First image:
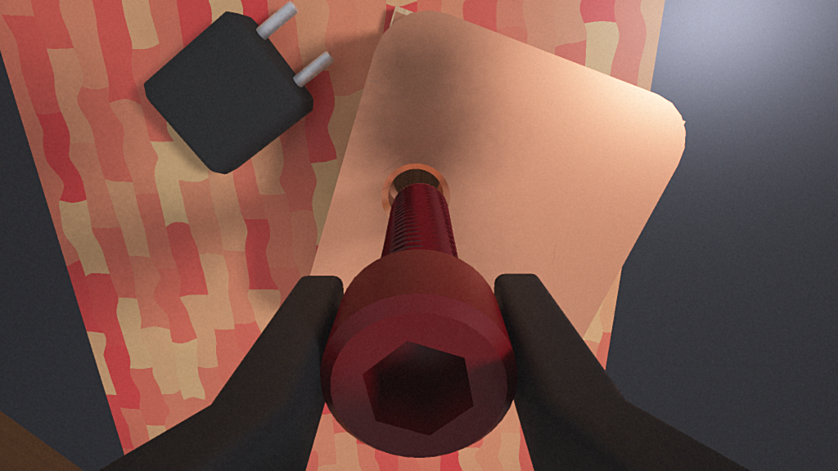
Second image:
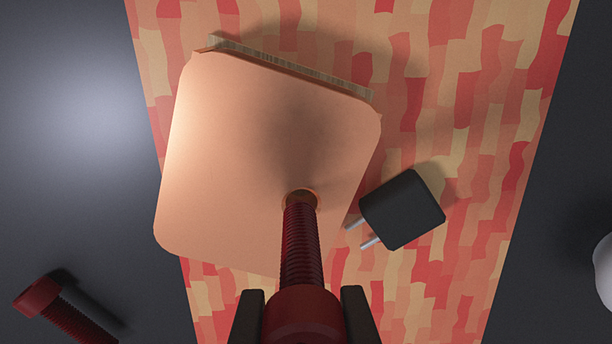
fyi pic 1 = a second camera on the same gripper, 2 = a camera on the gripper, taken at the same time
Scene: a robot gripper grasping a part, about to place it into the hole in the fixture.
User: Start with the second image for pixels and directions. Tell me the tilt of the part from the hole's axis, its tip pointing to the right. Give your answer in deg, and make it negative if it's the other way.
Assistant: -0.2
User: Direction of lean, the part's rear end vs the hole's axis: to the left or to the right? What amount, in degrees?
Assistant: right, 0.2°
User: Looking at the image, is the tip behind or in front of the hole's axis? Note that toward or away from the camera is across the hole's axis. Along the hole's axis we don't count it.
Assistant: in front
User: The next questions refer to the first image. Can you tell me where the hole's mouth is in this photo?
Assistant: (415, 197)
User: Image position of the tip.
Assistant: (419, 209)
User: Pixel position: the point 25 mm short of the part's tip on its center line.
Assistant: (419, 241)
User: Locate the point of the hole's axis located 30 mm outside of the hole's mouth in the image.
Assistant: (414, 231)
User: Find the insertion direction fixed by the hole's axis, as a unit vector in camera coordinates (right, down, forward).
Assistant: [0.00, -0.35, 0.94]
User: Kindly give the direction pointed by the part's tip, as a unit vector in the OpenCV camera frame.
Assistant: [0.00, -0.35, 0.94]
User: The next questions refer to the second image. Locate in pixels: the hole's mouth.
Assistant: (301, 205)
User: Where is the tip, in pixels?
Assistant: (299, 213)
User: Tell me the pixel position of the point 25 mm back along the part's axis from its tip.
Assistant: (300, 245)
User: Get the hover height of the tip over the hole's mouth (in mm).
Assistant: 9.4 mm
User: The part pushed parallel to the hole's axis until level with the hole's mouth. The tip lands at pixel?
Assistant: (299, 204)
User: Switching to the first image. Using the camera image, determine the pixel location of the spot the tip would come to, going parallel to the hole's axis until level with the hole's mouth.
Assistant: (419, 200)
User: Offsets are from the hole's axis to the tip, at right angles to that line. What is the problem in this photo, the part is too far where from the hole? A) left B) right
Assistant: B
